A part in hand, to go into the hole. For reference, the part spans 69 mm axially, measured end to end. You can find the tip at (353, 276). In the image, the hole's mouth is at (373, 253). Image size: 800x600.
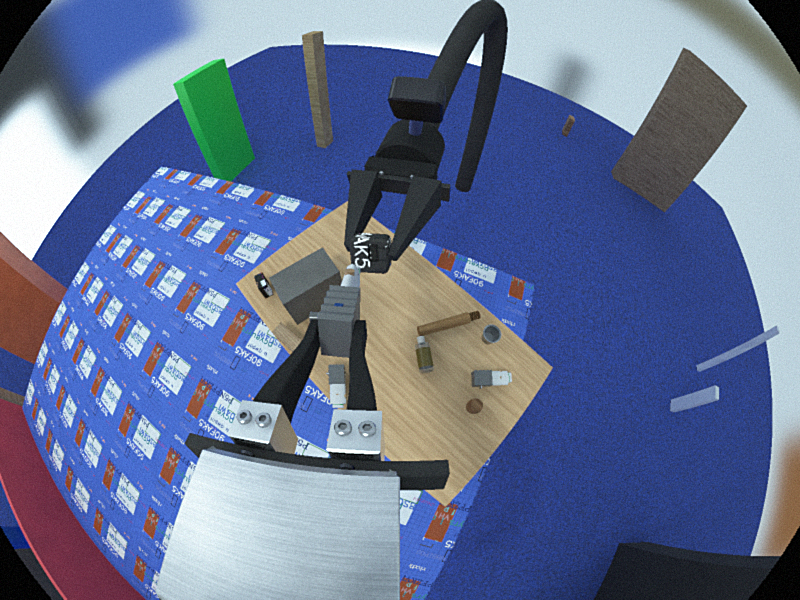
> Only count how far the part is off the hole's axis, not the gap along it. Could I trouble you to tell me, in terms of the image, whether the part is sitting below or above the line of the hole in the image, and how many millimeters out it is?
Above, 7 mm
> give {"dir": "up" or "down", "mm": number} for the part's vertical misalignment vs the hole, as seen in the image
{"dir": "up", "mm": 7}
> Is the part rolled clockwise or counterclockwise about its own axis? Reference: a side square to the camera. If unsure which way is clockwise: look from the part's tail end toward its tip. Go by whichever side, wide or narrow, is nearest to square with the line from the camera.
Counterclockwise
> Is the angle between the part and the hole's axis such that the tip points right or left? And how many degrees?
Left, 9°
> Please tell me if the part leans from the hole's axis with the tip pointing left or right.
Left
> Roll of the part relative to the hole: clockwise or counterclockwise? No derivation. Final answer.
Clockwise
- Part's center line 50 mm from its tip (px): (341, 317)
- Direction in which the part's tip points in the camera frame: [0.00, -0.53, 0.85]
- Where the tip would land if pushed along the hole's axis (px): (373, 246)
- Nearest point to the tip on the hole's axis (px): (354, 284)
